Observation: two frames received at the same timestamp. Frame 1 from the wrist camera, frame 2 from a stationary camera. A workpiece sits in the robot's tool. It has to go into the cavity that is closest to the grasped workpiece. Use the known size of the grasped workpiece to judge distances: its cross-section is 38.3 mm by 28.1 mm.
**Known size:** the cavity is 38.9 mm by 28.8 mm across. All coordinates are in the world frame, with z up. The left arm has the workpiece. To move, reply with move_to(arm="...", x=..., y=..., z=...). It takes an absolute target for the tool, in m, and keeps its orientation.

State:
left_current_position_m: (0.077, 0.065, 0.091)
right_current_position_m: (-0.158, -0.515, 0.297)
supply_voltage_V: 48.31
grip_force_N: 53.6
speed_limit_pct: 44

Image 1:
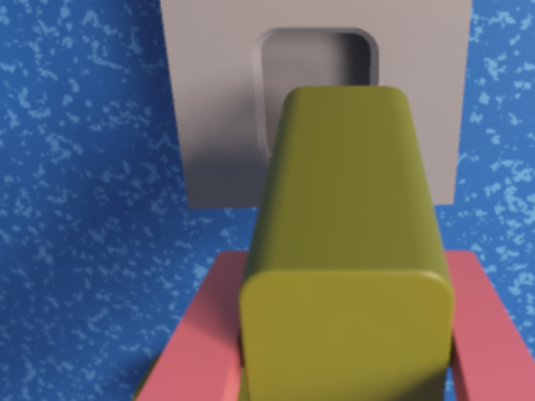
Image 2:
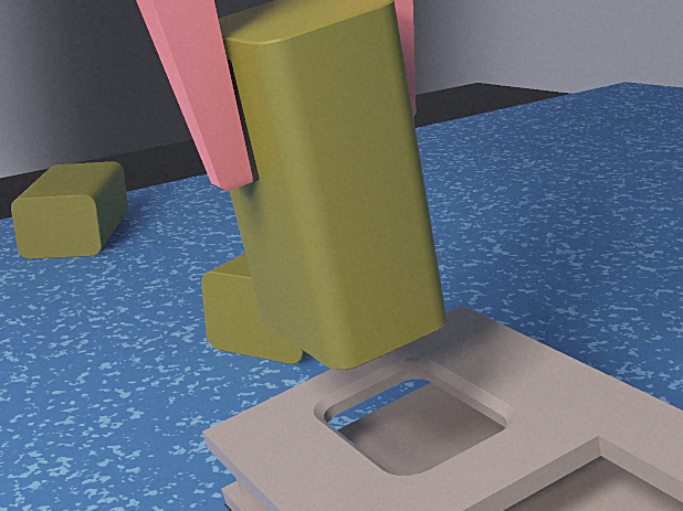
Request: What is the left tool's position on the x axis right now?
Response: 0.077

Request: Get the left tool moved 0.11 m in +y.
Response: move_to(arm="left", x=0.077, y=0.175, z=0.091)
